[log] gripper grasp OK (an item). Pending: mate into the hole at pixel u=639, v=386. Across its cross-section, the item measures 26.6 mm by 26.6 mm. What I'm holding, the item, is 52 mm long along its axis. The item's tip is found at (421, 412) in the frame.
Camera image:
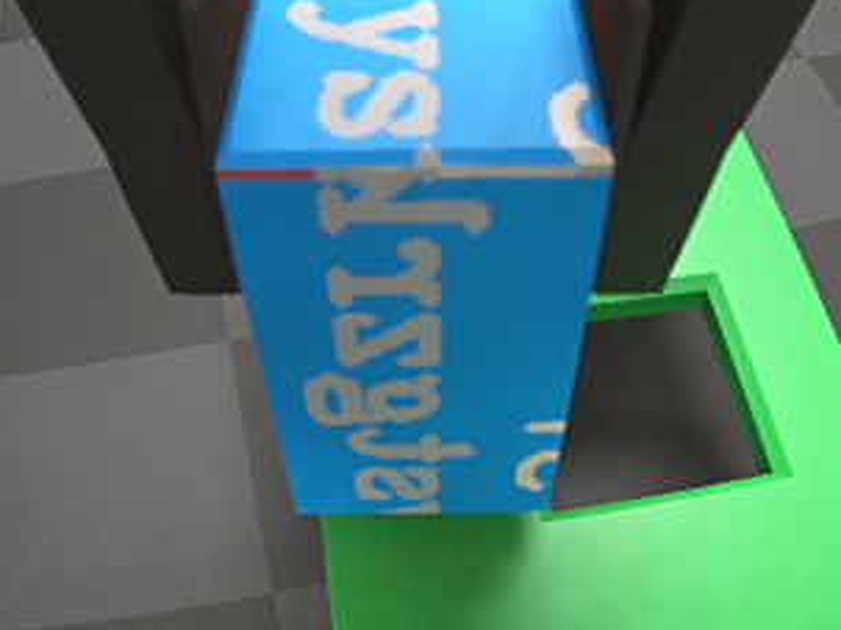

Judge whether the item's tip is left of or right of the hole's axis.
Left

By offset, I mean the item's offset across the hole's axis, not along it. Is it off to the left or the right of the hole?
left

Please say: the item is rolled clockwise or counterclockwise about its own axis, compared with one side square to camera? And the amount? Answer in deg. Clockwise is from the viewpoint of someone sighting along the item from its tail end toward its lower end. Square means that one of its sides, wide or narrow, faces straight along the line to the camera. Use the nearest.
Clockwise, 1 degree

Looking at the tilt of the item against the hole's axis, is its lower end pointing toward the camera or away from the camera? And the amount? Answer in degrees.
Toward, 3 degrees

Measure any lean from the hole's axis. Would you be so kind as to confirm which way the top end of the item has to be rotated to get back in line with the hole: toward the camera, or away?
Toward

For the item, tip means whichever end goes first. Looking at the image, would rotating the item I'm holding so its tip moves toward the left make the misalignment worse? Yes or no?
No

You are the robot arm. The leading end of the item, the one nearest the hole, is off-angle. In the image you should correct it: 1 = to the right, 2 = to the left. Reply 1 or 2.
2

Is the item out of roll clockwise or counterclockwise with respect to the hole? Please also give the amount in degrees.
Clockwise, 8 degrees

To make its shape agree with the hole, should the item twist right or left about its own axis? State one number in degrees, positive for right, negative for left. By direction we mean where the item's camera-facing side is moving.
+8

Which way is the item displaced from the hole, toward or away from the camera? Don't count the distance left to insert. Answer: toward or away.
toward

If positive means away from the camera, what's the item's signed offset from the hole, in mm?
-12 mm
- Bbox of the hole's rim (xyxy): [506, 282, 777, 507]
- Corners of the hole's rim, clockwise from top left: (506, 307), (709, 282), (777, 467), (553, 507)
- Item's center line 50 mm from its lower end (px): (414, 62)
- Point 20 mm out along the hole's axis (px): (676, 290)
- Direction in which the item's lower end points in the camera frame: [0.02, 0.71, 0.71]
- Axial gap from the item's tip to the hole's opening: 3 mm
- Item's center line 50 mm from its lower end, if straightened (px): (436, 86)
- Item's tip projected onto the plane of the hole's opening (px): (420, 424)
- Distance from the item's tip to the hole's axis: 27 mm
